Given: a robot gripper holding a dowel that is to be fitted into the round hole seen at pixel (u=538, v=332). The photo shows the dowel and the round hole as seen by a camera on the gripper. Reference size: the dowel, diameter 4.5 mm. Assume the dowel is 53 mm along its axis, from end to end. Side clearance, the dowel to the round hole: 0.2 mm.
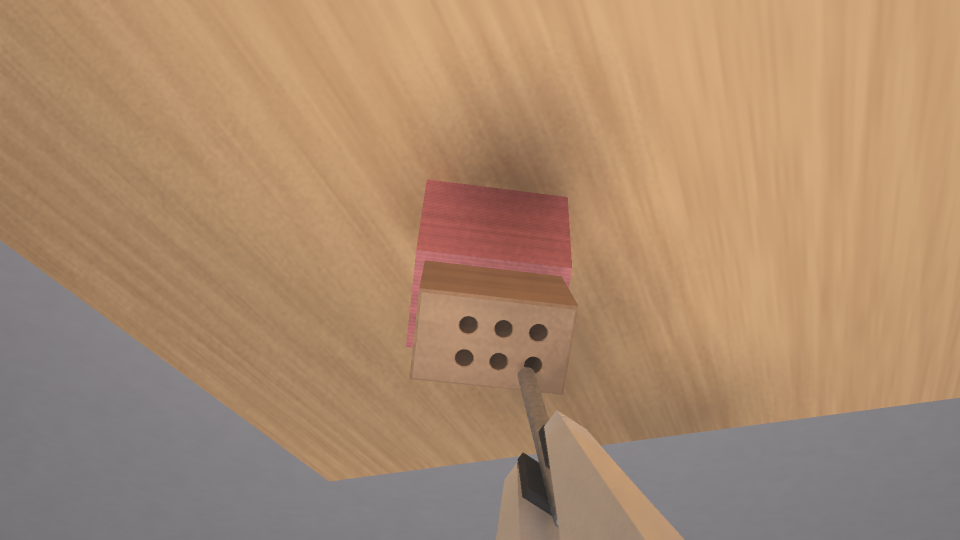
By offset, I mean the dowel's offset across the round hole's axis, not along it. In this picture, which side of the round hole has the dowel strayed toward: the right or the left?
It has strayed toward the left.

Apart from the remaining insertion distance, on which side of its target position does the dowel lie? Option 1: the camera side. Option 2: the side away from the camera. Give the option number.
2

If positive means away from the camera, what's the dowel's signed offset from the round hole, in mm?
+7 mm

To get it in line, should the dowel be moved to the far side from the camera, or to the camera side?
To the camera side, 7 mm.

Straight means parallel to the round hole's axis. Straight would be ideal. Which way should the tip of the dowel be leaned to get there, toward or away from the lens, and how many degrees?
Away from the lens, 5°
